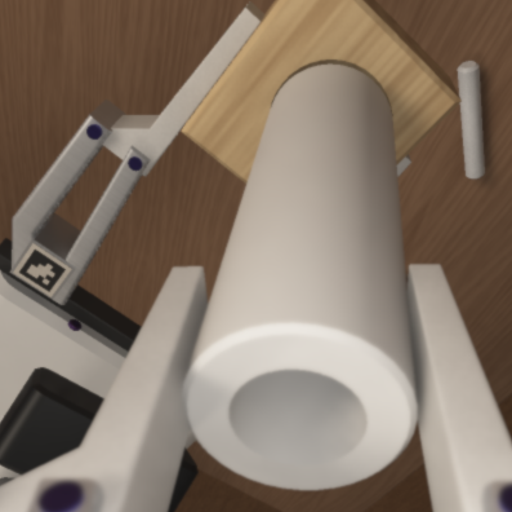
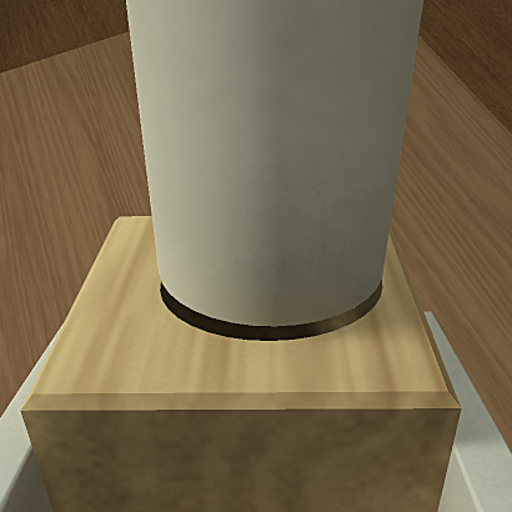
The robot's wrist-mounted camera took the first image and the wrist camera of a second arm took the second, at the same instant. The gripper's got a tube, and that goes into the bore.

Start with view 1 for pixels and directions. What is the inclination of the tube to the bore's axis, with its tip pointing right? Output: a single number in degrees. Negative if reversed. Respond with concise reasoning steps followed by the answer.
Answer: Tip at (330, 129)
50 mm back along its center line: (320, 213)
If it were straight, that would be at (326, 201)
The difference has a component of 5.2 px left
At about 4.36 px/mm, that's 5.2 / 4.36 = 1.2 mm
Its tail end leans asin(1.2 / 50) = 1° that way, so its tip points right
Answer: 1
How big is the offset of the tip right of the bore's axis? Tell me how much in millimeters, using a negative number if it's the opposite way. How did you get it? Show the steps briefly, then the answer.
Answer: Tip at (330, 129), bore at (330, 125)
Gap along the axis ≈ 3.4 mm
Pushed straight in, it lands at (330, 125)
Its miss has a component of 0.0 px right
Scale that way ≈ 3.39 px/mm
Offset = 0.0 / 3.39 = 0.0 mm
Answer: 0.0
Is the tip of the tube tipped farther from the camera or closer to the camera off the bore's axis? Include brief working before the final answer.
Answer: If it were straight, the tube would be seen about 18° from end-on
It's seen about 22° from end-on
Its tail end leans 22 - 18 = 4° farther from the camera, so its tip points closer to the camera
Answer: Closer
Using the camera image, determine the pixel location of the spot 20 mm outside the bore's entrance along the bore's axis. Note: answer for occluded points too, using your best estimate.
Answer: (329, 149)
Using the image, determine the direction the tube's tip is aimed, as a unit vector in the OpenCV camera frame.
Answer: [0.08, -0.64, 0.77]
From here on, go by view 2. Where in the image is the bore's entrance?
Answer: (270, 280)
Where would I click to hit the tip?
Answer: (270, 261)
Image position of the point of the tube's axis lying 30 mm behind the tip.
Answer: (272, 59)
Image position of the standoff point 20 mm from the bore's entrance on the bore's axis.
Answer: (269, 158)
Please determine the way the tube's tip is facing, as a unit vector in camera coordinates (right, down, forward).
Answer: [0.02, 0.76, 0.65]
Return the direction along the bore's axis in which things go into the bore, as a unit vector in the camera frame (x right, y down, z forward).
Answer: [0.03, 0.80, 0.60]
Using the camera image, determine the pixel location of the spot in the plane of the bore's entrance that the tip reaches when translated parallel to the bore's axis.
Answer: (270, 280)
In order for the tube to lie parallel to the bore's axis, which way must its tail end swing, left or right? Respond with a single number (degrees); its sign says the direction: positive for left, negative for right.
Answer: 1
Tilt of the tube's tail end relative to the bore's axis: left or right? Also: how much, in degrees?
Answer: Right, 1 degree
